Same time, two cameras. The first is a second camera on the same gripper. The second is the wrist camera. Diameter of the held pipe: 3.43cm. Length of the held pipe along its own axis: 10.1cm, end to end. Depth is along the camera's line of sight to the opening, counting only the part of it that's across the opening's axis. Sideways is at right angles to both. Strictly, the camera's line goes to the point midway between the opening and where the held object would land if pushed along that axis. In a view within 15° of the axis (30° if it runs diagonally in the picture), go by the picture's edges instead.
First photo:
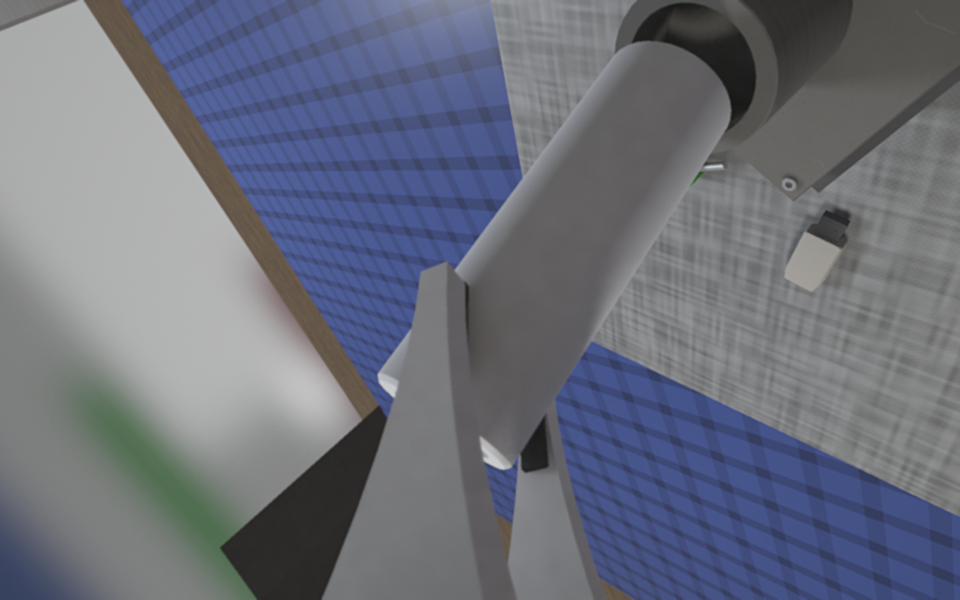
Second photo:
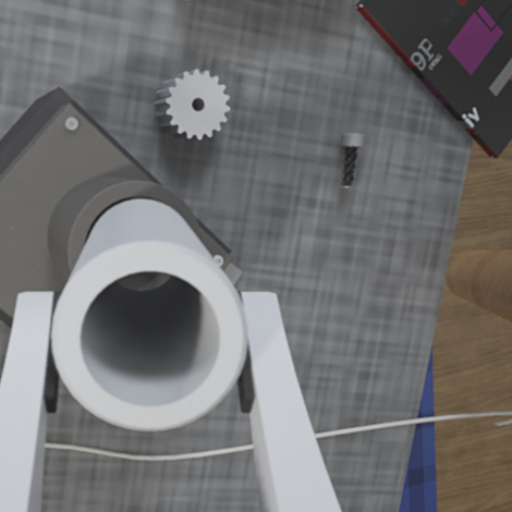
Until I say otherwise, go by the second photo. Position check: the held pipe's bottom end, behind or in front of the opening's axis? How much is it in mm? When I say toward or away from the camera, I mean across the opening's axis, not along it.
in front, 1.9 mm
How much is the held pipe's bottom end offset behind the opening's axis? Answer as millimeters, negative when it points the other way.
-1.9
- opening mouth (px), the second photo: (137,251)
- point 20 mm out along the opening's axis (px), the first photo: (646,108)
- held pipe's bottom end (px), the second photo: (141,253)
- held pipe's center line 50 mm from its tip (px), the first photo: (565,244)
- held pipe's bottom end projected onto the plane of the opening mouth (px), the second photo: (132,249)
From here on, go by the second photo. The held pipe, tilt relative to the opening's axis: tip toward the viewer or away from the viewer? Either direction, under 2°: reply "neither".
away
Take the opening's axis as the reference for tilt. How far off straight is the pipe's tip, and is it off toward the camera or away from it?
14°, away from the camera
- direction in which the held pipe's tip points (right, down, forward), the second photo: [0.00, -0.16, 0.99]
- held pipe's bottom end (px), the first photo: (665,98)
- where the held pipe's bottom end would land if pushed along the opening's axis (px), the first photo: (686,80)
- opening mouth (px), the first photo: (688,74)
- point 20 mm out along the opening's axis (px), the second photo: (155,259)
